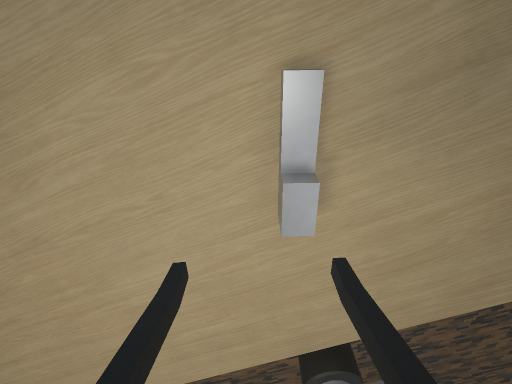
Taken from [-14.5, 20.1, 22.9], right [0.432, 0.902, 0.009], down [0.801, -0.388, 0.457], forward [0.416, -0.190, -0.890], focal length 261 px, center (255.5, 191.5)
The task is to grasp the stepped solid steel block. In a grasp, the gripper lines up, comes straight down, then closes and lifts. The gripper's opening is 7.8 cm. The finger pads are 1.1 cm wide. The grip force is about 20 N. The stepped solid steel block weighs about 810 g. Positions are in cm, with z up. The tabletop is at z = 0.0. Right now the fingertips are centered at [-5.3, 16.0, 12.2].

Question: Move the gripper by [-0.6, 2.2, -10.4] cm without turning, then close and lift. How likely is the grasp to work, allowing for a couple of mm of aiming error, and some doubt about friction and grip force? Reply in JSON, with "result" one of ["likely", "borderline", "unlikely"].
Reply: {"result": "borderline"}

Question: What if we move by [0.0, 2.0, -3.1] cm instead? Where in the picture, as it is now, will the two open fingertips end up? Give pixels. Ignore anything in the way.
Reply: [225, 224] and [348, 220]

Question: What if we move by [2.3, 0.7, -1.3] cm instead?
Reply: [222, 275] and [348, 272]

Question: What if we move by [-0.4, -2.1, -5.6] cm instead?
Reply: [177, 221] and [282, 218]

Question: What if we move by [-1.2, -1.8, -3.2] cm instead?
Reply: [164, 230] and [285, 226]

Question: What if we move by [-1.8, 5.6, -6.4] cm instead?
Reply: [262, 157] and [375, 154]

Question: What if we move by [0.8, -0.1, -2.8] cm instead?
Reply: [202, 247] and [322, 244]

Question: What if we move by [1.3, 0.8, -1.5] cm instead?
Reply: [215, 262] and [343, 258]

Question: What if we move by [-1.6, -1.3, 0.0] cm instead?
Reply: [149, 256] and [298, 252]
